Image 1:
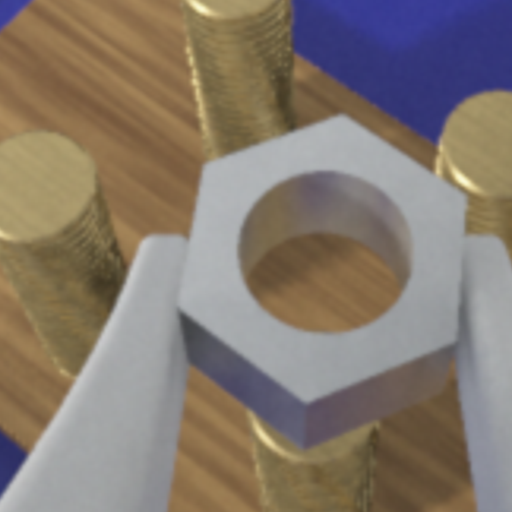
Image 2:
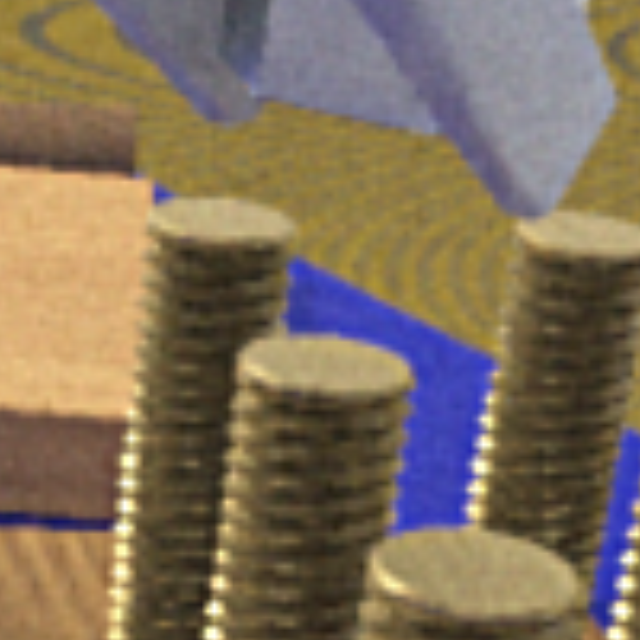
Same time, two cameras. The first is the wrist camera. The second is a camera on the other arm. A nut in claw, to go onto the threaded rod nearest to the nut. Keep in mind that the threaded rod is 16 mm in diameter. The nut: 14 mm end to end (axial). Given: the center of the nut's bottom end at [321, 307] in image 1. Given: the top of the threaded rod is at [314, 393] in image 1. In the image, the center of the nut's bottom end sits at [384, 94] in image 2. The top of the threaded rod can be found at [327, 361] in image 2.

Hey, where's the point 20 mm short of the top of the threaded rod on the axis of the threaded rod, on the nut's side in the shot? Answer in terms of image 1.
[312, 335]

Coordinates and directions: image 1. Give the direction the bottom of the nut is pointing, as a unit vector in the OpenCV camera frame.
[-0.03, 0.59, 0.81]

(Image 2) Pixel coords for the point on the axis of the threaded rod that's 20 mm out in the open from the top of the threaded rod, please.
[356, 130]

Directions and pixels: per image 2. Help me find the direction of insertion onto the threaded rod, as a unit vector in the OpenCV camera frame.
[-0.09, 0.87, 0.49]

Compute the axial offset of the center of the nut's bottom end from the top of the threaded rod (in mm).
22.9

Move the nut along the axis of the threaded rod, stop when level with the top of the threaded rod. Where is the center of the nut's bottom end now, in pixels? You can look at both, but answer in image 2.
[349, 360]

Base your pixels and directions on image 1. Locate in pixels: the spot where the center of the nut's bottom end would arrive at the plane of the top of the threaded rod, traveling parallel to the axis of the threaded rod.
[322, 377]

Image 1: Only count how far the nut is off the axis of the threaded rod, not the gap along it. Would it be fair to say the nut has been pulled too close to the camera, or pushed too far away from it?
pushed

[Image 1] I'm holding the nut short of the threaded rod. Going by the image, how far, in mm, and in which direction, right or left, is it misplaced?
1.0 mm, right

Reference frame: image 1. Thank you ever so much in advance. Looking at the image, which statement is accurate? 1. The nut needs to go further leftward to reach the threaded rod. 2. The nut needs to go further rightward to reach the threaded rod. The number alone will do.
1

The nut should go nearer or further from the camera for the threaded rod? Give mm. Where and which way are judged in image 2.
Nearer, 1.0 mm.

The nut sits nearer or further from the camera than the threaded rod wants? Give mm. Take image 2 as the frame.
Further, 1.0 mm.
